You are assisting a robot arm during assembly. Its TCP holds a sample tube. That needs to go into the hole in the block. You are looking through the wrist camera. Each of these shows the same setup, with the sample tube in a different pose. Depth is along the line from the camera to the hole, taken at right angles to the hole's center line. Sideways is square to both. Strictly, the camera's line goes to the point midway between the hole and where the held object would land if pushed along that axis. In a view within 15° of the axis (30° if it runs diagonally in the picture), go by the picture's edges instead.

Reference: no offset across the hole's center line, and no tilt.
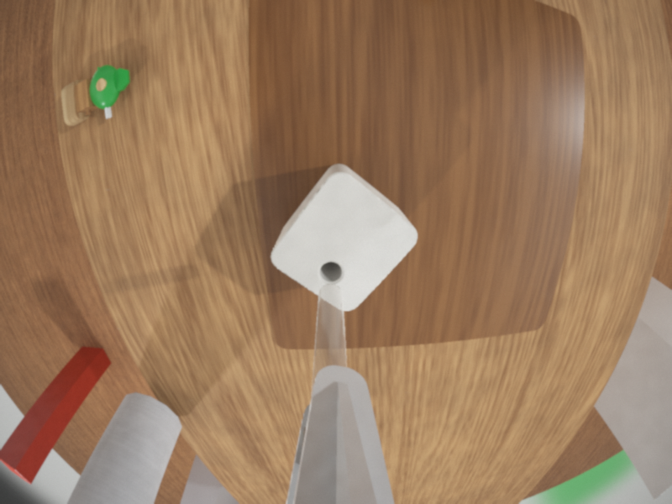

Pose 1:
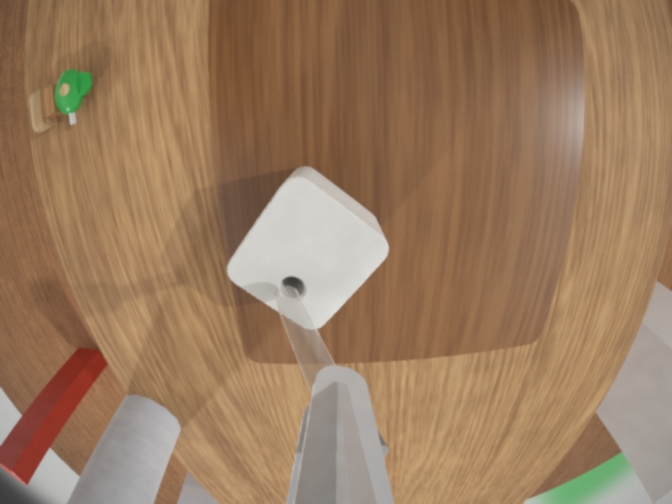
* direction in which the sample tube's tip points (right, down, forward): [-0.36, -0.39, 0.85]

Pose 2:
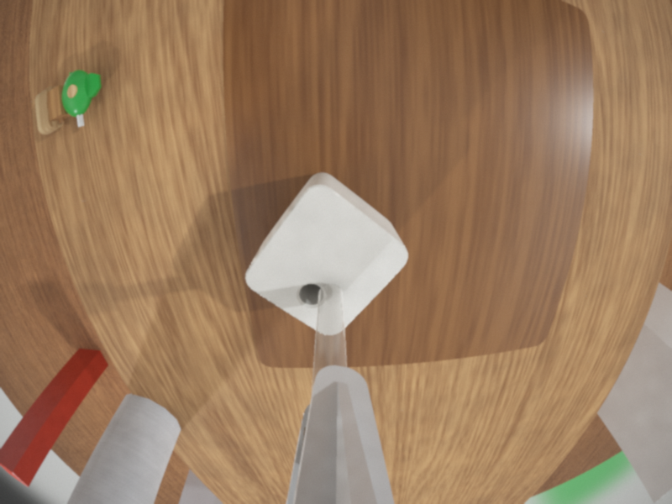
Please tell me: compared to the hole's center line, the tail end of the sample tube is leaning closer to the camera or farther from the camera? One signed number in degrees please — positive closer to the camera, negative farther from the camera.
0
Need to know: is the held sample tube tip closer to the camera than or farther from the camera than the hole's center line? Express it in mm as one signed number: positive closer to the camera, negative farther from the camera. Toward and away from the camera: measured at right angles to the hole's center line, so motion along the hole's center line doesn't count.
+4
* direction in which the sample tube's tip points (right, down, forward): [-0.01, -0.38, 0.92]

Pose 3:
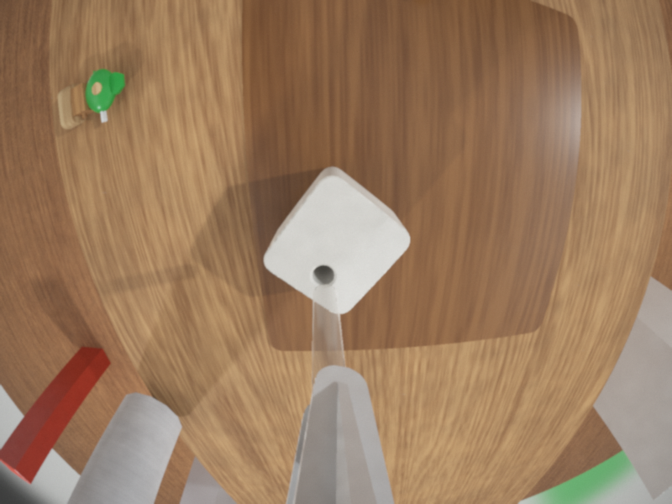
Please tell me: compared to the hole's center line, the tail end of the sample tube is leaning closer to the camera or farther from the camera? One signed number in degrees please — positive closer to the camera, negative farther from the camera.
0
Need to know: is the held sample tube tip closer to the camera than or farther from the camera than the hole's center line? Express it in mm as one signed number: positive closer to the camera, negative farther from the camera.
+2
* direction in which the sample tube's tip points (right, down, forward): [-0.05, -0.38, 0.92]

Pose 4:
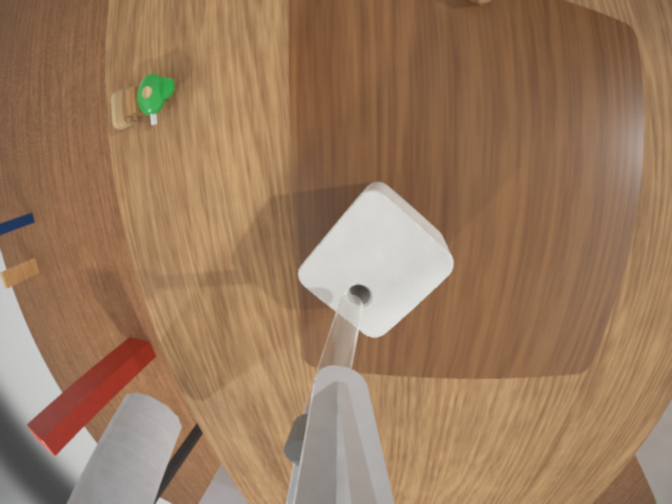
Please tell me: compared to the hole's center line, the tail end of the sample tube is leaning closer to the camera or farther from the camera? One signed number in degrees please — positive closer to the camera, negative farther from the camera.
+2
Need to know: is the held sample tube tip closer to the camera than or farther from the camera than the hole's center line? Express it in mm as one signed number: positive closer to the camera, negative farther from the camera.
0
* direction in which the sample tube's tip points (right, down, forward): [0.16, -0.30, 0.94]

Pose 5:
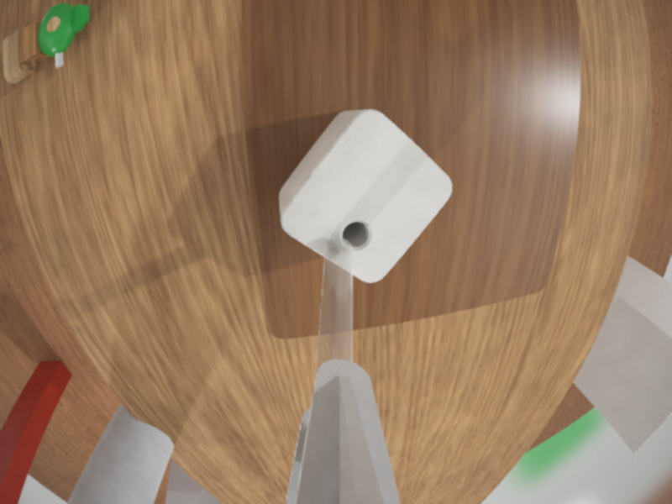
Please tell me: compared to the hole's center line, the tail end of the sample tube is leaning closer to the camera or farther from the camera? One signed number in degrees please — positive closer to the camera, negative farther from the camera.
-10
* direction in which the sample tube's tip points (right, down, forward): [0.03, -0.68, 0.73]
